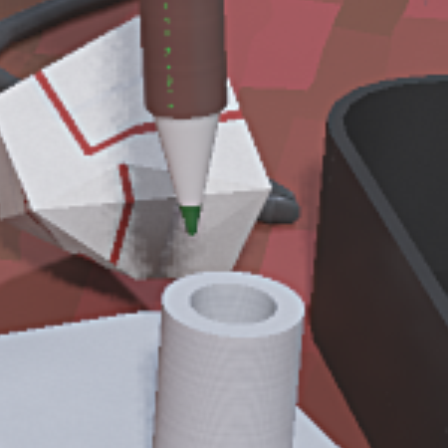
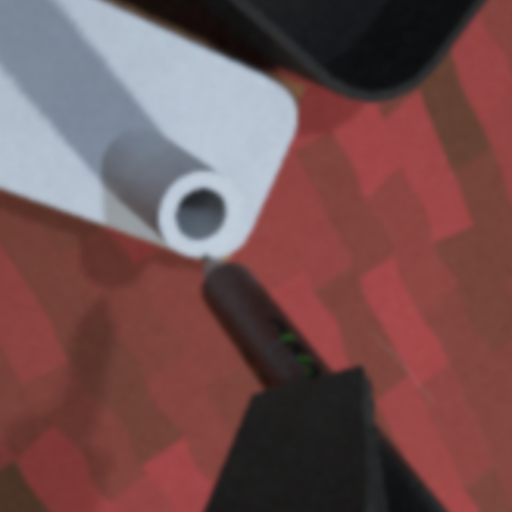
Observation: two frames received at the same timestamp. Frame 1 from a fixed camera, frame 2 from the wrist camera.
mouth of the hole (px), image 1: (233, 303)
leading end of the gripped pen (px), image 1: (191, 233)
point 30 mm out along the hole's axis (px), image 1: (248, 100)
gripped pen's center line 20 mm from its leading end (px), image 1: (185, 92)
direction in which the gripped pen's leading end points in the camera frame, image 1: [0.12, 0.94, 0.33]
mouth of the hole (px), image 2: (201, 214)
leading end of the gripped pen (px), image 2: (204, 256)
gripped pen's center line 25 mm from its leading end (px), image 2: (238, 301)
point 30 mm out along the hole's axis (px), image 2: (258, 258)
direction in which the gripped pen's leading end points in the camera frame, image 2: [-0.34, -0.38, 0.86]
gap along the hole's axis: 11 mm
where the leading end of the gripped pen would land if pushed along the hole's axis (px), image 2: (185, 240)
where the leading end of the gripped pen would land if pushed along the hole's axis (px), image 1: (186, 307)
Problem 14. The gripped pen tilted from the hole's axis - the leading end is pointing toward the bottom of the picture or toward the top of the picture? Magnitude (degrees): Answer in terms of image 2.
0°
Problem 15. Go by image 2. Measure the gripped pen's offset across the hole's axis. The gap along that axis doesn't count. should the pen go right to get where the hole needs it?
yes
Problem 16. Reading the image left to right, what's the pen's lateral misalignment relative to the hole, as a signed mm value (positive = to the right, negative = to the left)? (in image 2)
-4 mm
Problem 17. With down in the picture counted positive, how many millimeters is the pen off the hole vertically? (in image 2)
5 mm
